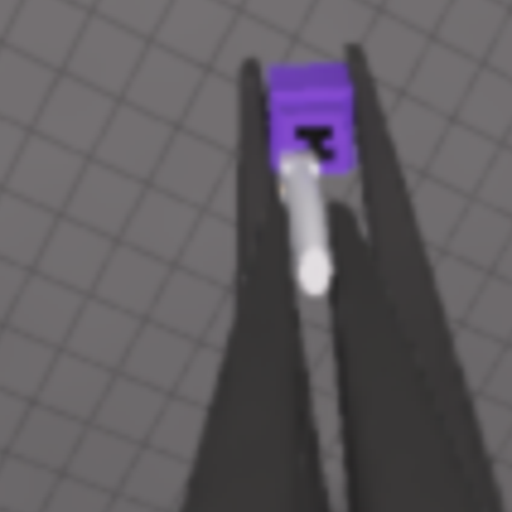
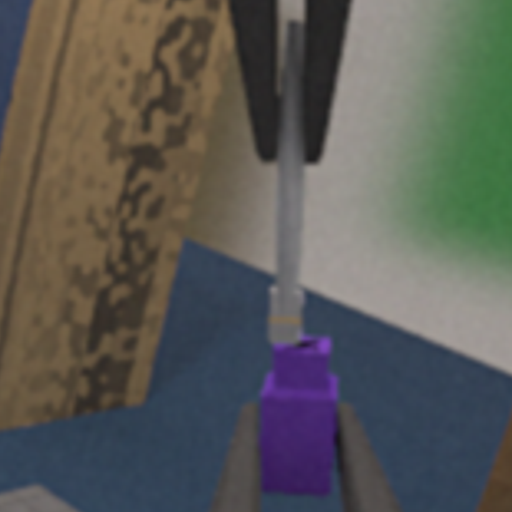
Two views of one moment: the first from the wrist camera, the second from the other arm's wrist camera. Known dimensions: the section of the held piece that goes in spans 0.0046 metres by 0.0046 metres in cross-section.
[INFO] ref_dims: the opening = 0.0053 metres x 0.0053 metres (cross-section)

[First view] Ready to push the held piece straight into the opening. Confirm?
No. Swing the held piece's rear end 5° further from the camera, pivoting on its tip. Move the held piece 0.0029 m to the right and 0.0027 m nearer to the camera. Then guide it straight in.
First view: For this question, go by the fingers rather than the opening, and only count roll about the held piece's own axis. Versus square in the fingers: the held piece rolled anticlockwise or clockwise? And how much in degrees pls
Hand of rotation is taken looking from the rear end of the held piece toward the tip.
Hard to tell from this view: somewhere between 16° clockwise and 19° anticlockwise. I'd look again from closer, or from another side.
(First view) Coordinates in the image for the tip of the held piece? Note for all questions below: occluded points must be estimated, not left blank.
(297, 168)
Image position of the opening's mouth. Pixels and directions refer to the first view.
(315, 144)
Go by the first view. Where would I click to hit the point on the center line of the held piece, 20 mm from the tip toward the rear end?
(303, 203)
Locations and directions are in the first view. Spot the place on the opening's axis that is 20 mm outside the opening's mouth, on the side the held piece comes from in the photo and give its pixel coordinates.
(323, 191)
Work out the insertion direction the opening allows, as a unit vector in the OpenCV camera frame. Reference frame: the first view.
[0.00, -0.21, 0.98]
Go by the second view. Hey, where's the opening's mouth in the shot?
(302, 344)
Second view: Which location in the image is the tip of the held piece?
(285, 341)
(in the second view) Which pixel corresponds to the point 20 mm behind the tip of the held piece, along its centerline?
(290, 212)
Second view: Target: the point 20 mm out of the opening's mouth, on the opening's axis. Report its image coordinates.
(306, 219)
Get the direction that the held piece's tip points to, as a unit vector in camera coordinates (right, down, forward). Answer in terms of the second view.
[-0.03, 0.99, 0.14]
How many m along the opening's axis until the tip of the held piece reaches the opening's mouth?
0.0011 m
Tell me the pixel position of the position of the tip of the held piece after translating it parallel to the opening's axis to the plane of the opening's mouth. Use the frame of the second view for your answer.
(285, 348)
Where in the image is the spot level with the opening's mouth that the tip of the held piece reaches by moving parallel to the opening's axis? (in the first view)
(297, 166)
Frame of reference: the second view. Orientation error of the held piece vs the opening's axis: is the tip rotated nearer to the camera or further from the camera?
nearer
